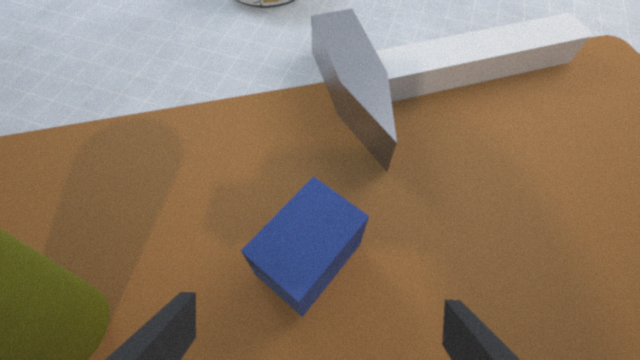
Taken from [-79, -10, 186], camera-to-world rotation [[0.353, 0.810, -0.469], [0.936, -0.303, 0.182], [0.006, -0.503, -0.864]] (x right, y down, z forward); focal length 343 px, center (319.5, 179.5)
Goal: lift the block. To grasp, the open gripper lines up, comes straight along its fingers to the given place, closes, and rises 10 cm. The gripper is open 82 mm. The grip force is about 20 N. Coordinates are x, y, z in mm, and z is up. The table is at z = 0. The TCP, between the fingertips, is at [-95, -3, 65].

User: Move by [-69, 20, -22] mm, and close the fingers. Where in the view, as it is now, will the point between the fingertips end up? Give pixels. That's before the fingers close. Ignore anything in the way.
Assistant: [308, 171]

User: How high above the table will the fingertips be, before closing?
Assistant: 43 mm

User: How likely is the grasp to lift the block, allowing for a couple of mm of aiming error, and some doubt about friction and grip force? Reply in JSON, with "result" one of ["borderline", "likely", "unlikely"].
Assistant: {"result": "unlikely"}

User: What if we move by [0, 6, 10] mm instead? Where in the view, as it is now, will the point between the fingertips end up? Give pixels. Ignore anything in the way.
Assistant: [336, 307]

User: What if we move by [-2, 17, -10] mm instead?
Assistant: [360, 300]
